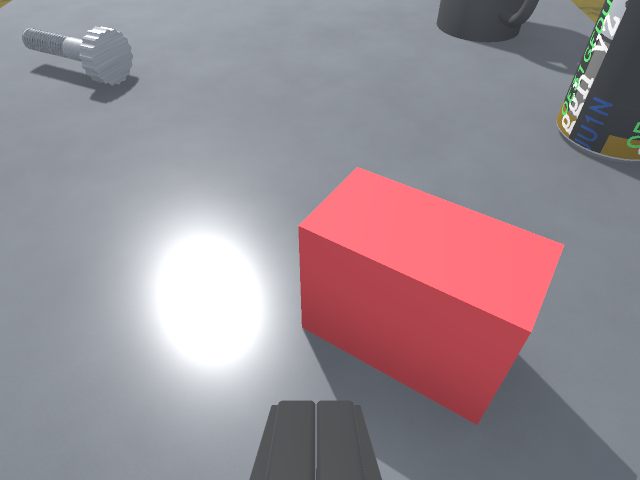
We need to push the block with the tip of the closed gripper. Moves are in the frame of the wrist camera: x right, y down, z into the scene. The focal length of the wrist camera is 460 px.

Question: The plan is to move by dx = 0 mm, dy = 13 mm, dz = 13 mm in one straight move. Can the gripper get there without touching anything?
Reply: Yes.
